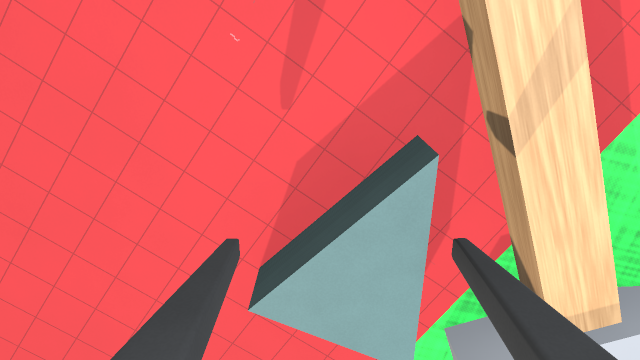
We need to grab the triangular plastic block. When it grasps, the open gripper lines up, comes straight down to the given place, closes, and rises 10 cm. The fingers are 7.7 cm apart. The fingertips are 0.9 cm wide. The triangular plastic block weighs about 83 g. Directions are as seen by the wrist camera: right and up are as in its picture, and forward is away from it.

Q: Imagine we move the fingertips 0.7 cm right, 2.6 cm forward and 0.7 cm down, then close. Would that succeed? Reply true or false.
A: true
